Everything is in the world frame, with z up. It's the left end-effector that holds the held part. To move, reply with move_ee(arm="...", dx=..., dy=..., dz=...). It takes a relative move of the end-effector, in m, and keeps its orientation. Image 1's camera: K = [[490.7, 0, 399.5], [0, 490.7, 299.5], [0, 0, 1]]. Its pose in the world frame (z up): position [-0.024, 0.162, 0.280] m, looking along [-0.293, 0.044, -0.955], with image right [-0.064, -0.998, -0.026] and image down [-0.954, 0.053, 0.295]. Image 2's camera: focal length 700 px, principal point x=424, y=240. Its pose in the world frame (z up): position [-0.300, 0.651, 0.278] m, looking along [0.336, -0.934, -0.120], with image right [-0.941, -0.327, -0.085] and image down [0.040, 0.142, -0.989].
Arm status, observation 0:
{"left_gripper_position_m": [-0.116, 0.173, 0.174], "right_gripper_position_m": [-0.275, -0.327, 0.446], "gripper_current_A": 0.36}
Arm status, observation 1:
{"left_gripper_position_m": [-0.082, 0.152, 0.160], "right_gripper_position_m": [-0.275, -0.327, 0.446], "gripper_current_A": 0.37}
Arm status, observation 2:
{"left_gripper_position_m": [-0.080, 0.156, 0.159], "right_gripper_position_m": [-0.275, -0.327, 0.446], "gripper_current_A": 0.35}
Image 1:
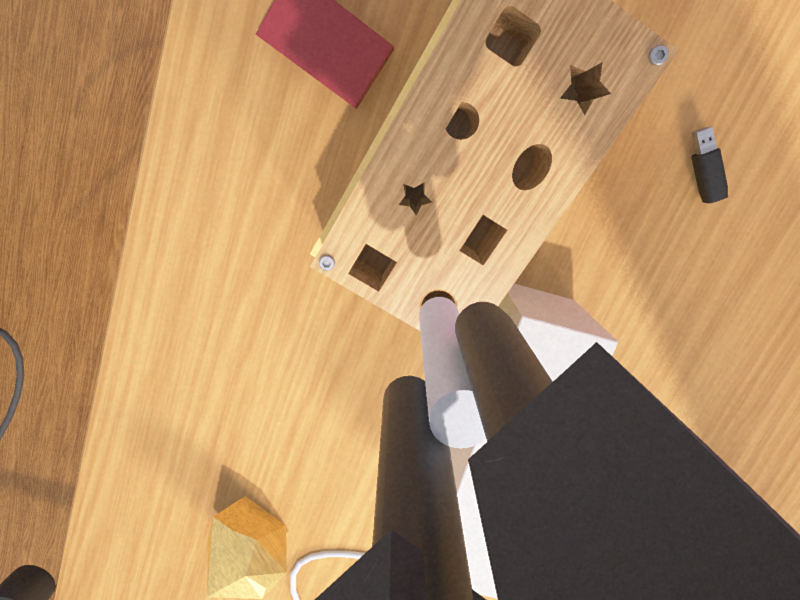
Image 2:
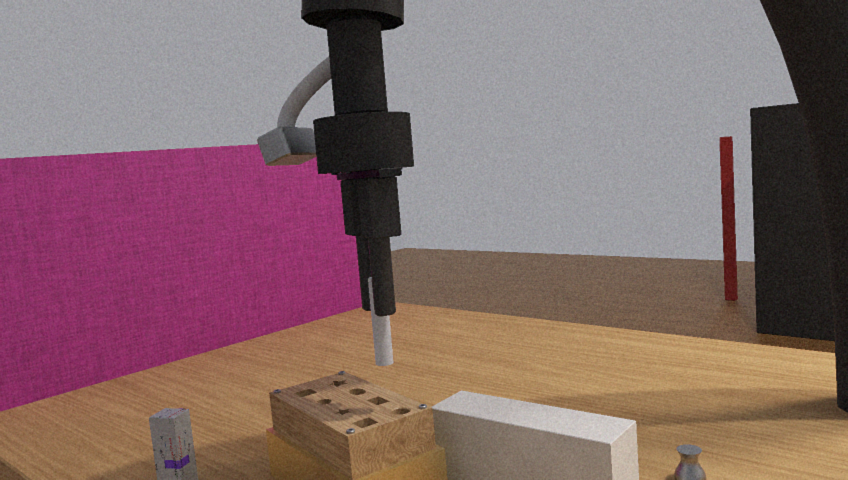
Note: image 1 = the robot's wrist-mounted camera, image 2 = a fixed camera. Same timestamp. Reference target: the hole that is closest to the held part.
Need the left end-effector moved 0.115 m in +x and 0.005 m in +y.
move_ee(arm="left", dx=0.115, dy=0.005, dz=0.000)
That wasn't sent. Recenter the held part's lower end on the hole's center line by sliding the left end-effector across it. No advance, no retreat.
move_ee(arm="left", dx=-0.009, dy=-0.001, dz=0.000)
